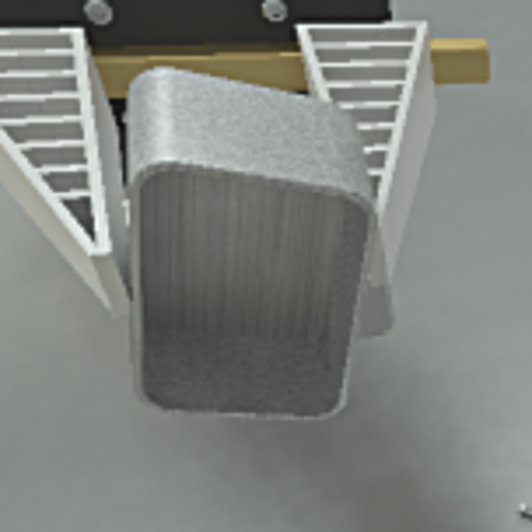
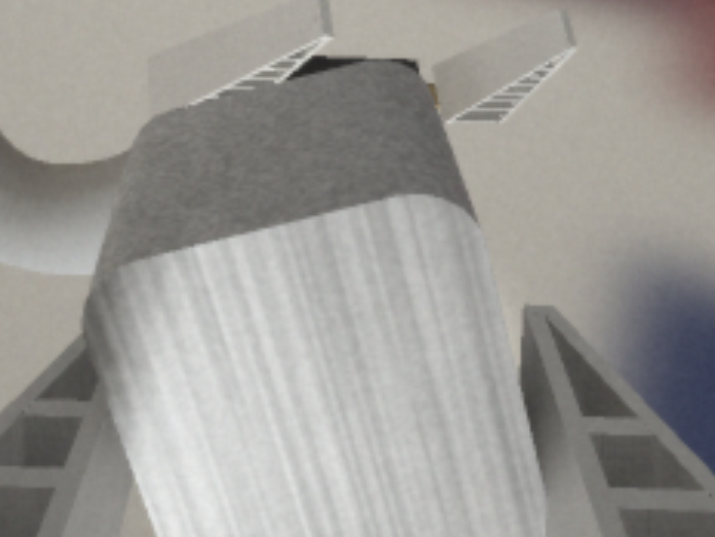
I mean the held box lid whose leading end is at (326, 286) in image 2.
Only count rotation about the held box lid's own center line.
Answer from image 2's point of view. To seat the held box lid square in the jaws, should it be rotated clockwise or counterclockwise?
clockwise
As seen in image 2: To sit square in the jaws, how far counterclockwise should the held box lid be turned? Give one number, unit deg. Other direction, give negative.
-14.4
